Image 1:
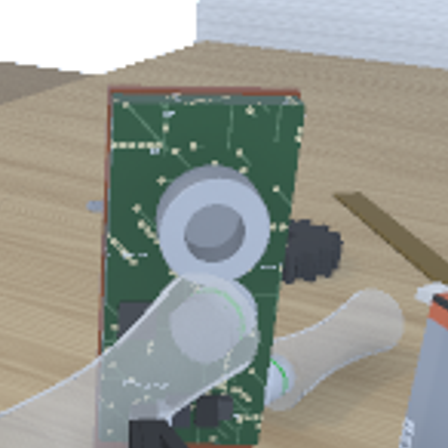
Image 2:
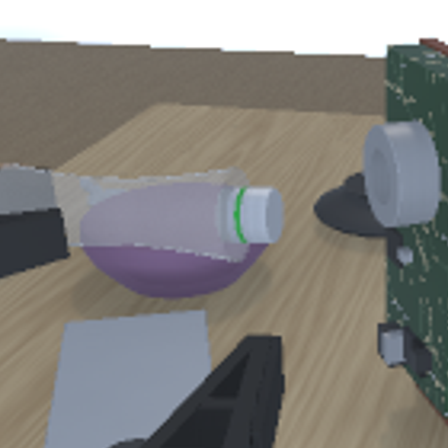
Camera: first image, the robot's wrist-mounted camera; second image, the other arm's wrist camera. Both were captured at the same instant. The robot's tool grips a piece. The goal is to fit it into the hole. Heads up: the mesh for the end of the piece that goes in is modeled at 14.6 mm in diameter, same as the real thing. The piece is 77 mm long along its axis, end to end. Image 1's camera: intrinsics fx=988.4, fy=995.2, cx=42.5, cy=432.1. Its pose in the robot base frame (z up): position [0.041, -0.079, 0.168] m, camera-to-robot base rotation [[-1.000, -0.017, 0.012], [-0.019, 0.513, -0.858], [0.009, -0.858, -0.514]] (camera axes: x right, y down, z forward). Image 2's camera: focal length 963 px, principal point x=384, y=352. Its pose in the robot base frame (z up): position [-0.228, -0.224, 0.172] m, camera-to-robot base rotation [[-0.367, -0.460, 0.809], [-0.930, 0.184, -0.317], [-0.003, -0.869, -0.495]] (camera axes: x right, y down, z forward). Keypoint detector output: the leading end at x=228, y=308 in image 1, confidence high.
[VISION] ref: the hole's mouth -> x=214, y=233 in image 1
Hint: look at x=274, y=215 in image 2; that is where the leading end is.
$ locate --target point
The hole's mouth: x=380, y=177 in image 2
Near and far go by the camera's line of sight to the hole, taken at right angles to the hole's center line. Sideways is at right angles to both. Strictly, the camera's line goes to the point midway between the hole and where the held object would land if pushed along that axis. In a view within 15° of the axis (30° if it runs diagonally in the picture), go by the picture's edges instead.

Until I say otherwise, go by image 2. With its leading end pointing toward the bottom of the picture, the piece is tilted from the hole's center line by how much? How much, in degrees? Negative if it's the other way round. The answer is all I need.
9

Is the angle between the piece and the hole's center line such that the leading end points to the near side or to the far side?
Near side

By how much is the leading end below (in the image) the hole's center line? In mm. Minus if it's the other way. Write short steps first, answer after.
Leading end at x=274, y=215, hole at x=380, y=177
Gap along the axis ≈ 29.5 mm
Pushed straight in, it lands at x=380, y=200
Its miss has a component of 23.3 px toward the bottom of the picture
Scale that way ≈ 3.76 px/mm
Offset = 23.3 / 3.76 = 6.2 mm
=> 6.2

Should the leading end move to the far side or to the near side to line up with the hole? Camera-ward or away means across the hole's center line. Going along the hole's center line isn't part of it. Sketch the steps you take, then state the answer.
Image 2: leading end at x=274, y=215, hole at x=380, y=177
Image 1: leading end at x=228, y=308, hole at x=214, y=233
Let g be the gap along the axis, d the offset away from image 2's camera, and s the offset downward in image 2
s ≈ 6.2 mm
In image 2 it looks 28.6 mm out along the axis: 0.94 g + 0.34 d = 28.6
In image 1 it looks -2.9 mm across the axis (right is positive): -1.0 d - 0.06 s = -2.9
Solving: g = 29.5 mm, d = 2.5 mm
=> Near side

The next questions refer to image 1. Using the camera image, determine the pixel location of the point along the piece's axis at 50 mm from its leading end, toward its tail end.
x=109, y=408

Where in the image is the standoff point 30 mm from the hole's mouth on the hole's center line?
x=232, y=280

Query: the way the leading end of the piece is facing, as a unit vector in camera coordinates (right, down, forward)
[0.58, -0.46, 0.67]

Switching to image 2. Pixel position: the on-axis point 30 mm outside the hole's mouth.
x=271, y=191

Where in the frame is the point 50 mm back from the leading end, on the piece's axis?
x=101, y=211

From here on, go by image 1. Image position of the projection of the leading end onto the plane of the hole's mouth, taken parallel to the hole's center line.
x=211, y=259

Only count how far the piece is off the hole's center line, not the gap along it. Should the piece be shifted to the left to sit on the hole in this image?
No

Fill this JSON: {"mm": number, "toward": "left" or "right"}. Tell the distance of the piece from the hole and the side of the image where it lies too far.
{"mm": 2.8, "toward": "left"}

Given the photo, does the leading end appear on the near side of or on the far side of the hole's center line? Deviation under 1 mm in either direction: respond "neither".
Far side

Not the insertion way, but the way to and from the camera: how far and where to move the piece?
6.1 mm closer to the camera
